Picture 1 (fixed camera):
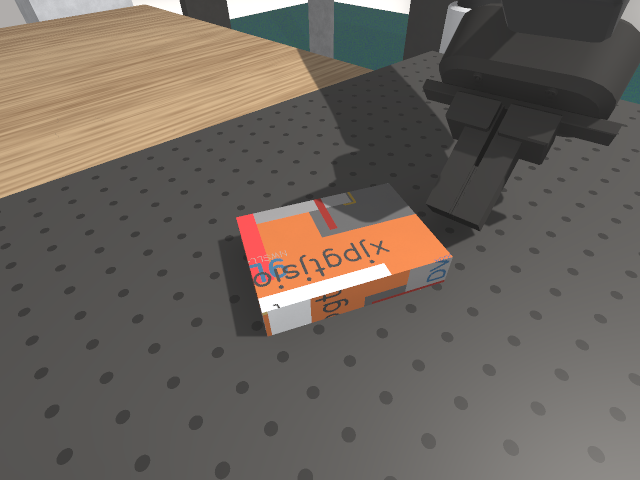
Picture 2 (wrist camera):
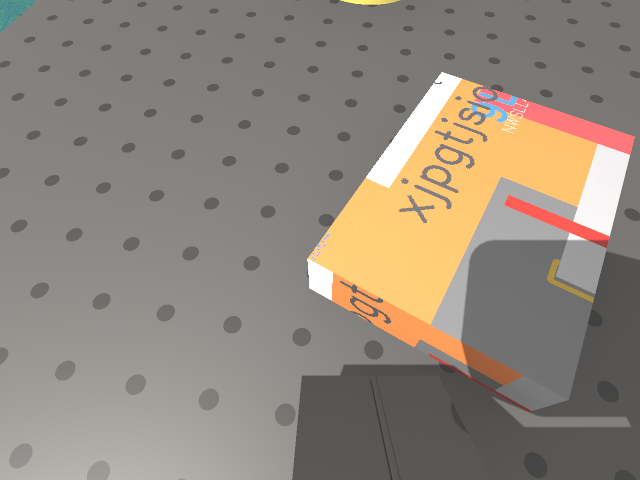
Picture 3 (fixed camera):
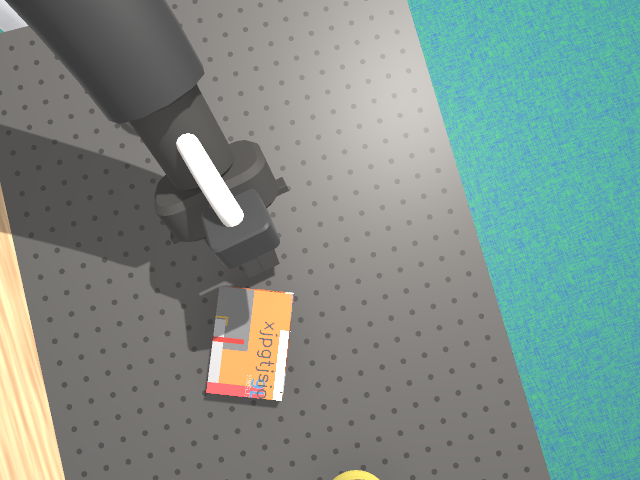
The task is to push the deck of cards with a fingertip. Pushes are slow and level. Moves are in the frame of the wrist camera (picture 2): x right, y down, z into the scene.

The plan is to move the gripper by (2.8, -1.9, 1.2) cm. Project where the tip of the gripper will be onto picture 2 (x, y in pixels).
(474, 319)

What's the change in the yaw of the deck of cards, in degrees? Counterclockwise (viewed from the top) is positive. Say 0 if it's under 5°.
16

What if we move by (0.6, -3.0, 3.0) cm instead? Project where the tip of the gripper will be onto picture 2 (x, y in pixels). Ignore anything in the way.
(377, 271)

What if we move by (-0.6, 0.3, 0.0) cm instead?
(340, 432)

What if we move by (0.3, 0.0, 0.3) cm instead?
(380, 410)
